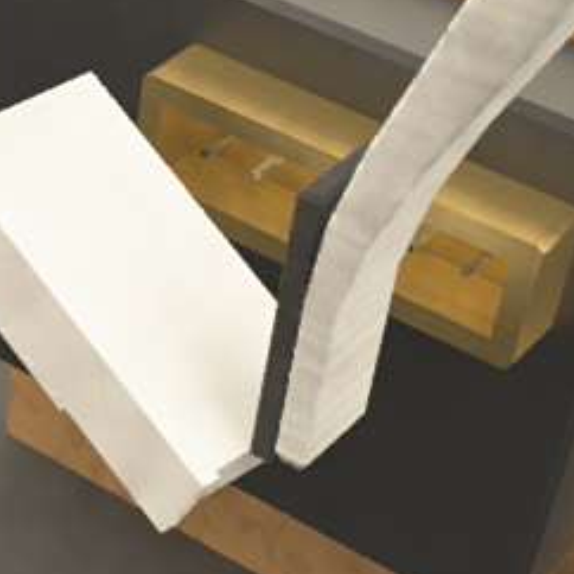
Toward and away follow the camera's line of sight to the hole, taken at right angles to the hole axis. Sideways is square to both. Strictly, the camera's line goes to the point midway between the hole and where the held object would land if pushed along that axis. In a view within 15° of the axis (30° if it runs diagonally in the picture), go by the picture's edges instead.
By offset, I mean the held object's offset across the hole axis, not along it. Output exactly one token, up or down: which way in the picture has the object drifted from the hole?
up

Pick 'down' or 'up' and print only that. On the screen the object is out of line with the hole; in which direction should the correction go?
down

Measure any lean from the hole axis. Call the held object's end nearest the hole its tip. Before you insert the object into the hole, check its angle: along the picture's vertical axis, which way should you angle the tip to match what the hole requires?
Up

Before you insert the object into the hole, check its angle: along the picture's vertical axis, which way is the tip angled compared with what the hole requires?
Down

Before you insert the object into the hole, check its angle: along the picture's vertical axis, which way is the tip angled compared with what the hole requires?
Down

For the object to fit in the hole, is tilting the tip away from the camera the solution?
Yes

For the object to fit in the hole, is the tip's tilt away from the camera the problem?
No

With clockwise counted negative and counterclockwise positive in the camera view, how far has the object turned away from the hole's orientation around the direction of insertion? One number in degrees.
-24°

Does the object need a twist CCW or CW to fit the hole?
It needs a 24° twist CCW.

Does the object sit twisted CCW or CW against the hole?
It sits twisted 24° CW.

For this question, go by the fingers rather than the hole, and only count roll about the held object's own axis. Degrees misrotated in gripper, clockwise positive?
+24°

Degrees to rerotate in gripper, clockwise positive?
-24°

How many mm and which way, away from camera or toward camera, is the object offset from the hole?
2.0 mm away from the camera.
